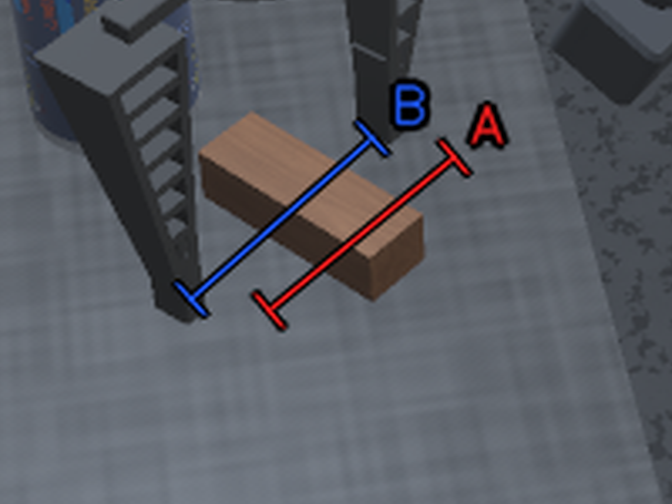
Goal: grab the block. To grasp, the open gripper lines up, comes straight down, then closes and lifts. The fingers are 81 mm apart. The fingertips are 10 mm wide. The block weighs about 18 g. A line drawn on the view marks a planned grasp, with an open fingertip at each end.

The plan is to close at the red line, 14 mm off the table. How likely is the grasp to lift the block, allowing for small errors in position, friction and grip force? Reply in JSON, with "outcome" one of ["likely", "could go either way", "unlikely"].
{"outcome": "likely"}
